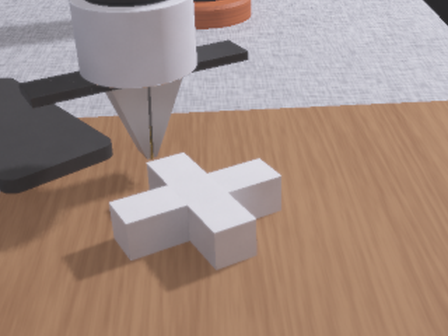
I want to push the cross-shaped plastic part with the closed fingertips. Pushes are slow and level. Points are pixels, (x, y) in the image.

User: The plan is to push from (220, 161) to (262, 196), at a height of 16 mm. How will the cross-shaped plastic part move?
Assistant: It slides, and turns clockwise by about 40° (seen from above).
